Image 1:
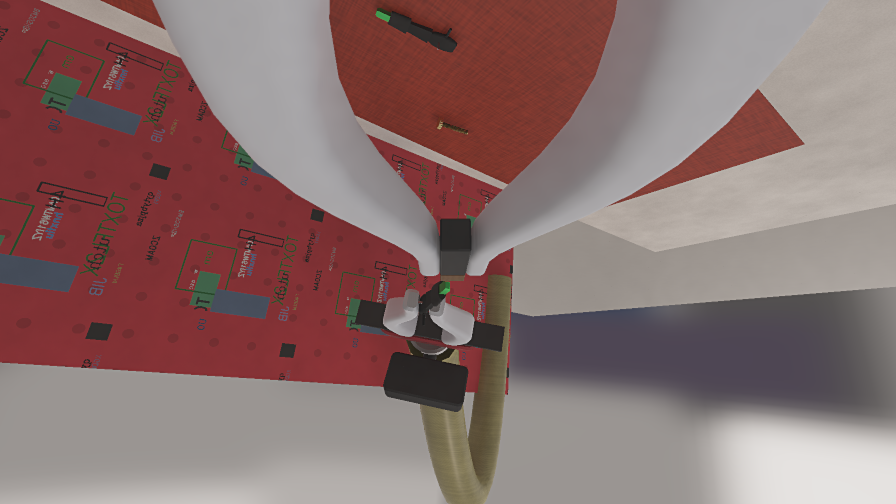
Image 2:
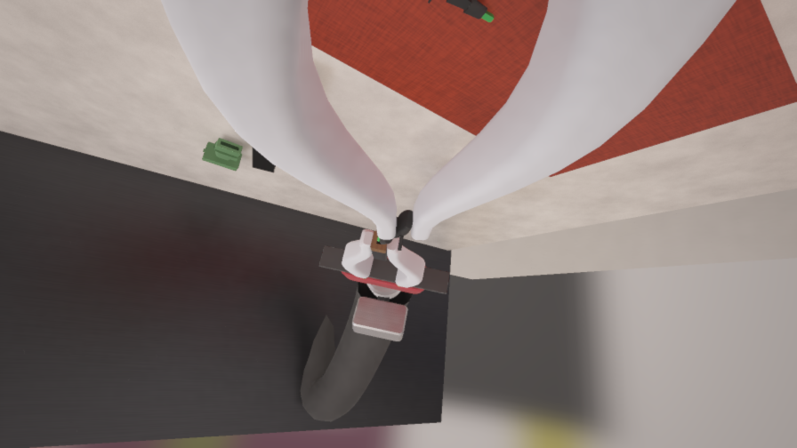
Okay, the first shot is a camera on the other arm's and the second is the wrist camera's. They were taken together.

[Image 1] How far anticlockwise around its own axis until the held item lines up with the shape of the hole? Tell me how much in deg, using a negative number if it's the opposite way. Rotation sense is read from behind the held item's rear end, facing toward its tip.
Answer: -3

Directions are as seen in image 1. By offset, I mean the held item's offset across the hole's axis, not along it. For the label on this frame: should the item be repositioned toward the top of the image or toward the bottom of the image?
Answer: Top

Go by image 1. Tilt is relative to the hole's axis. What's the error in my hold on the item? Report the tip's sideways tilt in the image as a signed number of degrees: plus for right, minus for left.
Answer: 16°

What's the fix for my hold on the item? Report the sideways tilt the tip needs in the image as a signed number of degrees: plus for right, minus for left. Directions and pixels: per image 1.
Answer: -16°

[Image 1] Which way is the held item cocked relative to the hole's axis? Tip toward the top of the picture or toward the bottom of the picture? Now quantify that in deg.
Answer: 1° up

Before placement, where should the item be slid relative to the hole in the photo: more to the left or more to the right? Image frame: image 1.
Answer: It should be slid more to the right.

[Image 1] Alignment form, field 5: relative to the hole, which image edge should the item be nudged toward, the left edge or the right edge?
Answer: Right edge

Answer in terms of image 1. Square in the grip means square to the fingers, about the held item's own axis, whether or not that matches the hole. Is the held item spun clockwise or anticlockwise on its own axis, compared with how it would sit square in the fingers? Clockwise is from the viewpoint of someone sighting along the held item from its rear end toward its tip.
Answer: clockwise
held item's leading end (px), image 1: (447, 285)
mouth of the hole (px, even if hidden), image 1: (451, 268)
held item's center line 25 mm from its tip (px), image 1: (433, 297)
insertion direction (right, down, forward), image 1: [0.02, -0.33, -0.94]
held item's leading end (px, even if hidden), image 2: (380, 237)
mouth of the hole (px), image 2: (379, 240)
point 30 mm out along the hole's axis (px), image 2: (377, 227)
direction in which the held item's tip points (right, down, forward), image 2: [-0.28, 0.21, 0.94]
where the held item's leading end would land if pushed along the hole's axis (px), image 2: (381, 245)
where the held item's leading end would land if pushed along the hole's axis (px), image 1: (448, 274)
